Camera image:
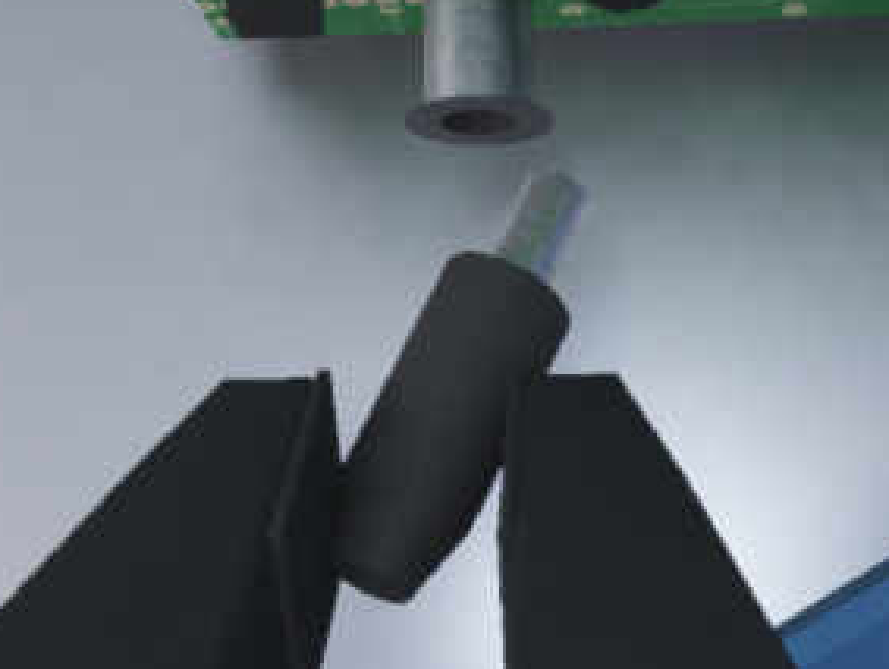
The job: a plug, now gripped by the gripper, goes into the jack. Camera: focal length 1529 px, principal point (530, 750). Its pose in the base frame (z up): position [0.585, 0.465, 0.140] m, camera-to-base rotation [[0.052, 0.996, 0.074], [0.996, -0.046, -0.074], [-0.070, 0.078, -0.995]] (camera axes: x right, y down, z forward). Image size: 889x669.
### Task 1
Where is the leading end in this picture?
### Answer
(564, 183)

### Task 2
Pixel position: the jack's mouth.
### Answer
(478, 121)

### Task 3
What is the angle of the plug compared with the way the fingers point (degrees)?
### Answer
42

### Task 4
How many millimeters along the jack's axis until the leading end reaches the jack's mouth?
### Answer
3.3 mm

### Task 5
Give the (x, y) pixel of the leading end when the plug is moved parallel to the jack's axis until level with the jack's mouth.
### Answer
(563, 141)

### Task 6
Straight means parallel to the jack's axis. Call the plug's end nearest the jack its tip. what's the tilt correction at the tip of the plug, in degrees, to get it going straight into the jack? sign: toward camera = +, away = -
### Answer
+18°

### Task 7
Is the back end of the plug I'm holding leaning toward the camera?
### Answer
Yes.

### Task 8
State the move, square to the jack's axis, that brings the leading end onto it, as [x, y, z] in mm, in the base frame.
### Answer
[-0.3, -6.2, 5.3]

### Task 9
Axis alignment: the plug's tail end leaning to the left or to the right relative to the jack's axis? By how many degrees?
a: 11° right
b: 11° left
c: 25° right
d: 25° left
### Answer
d

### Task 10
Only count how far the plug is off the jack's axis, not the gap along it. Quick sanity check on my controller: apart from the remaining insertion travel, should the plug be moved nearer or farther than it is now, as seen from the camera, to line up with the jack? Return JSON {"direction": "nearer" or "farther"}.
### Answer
{"direction": "nearer"}

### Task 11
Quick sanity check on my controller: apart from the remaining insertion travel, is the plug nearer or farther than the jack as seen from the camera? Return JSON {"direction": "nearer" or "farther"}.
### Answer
{"direction": "farther"}

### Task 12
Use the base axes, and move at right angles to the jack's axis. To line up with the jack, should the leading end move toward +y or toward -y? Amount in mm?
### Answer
6.2 mm -y

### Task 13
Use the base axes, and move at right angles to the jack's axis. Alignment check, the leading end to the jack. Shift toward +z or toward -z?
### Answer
+z

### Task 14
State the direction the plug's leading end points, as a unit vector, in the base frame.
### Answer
[-0.85, 0.43, -0.31]

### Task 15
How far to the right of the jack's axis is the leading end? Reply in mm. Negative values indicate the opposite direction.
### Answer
6.6

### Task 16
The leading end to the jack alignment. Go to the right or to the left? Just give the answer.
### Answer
Left

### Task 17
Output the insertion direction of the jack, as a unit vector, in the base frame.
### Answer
[-1.00, 0.04, 0.00]
